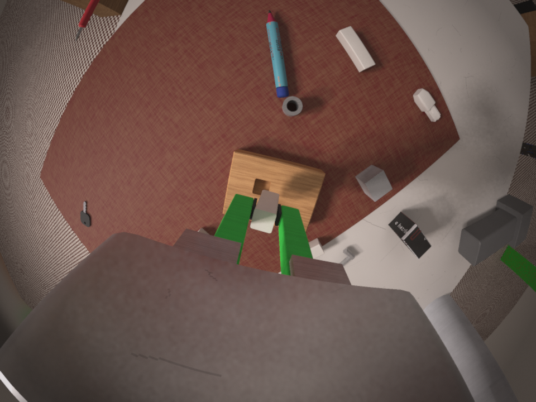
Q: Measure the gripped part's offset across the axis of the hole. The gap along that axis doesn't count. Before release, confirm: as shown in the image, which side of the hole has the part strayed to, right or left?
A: Right

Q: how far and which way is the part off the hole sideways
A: 8 mm right

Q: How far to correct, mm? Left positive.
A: 8 mm

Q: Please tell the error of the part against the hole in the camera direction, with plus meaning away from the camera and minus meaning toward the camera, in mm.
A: +4 mm

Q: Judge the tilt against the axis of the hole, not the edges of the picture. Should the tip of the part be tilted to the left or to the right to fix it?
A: The tip should be tilted to the left.
